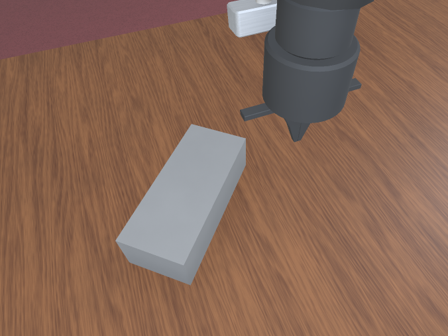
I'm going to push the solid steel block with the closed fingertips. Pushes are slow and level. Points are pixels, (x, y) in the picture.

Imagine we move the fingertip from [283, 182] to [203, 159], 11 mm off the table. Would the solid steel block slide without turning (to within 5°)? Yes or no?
No
